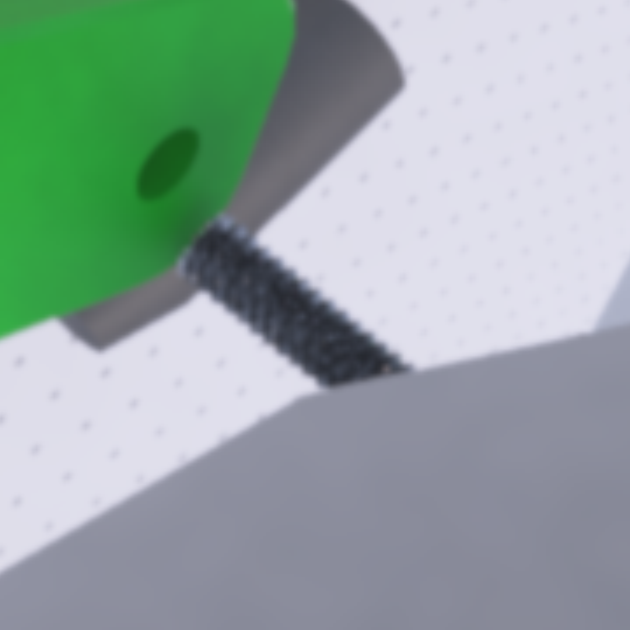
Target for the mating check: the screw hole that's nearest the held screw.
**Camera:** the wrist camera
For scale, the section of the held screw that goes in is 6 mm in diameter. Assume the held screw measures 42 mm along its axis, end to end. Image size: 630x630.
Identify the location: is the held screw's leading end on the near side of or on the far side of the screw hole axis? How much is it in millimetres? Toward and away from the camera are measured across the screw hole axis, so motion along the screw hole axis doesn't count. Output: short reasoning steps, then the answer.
Tip at (201, 242), screw hole at (168, 164)
Gap along the axis ≈ 1.6 mm
Pushed straight in, it lands at (186, 230)
Its miss has a component of 55.8 px to the far side
Scale that way ≈ 6.27 px/mm
Offset = 55.8 / 6.27 = 8.9 mm
Answer: Far side, 8.9 mm
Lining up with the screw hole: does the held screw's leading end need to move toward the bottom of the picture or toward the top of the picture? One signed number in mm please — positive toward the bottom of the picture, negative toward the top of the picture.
-3.0
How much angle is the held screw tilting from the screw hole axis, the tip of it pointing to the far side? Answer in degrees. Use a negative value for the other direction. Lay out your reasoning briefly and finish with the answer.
If it were straight, the held screw would be seen about 64° from end-on
It's seen about 72° from end-on
Its tail end leans 72 - 64 = 8° to the far side, so its tip points to the near side
Answer: -8
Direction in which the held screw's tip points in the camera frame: [-0.77, -0.61, 0.19]
